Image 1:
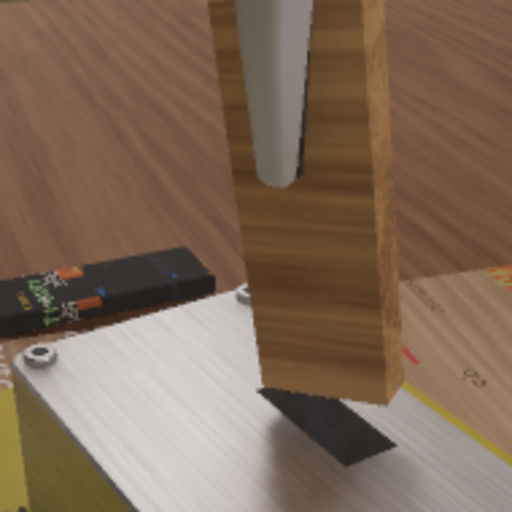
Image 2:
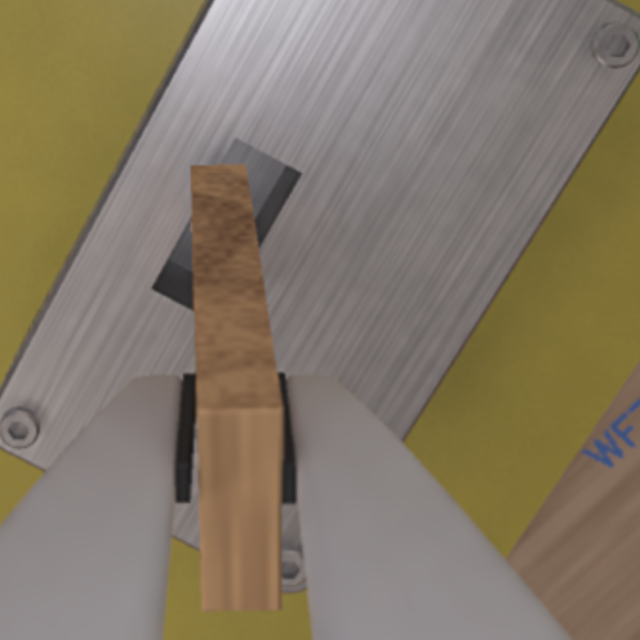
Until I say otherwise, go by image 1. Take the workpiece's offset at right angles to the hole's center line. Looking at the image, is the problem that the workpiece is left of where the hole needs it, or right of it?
It's right of it.

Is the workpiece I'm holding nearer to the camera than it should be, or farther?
It's farther than it should be.

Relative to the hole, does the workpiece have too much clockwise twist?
No.

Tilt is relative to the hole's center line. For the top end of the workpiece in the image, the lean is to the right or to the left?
left

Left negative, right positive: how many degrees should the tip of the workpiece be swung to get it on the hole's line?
-9°

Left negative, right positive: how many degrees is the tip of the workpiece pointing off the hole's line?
9°
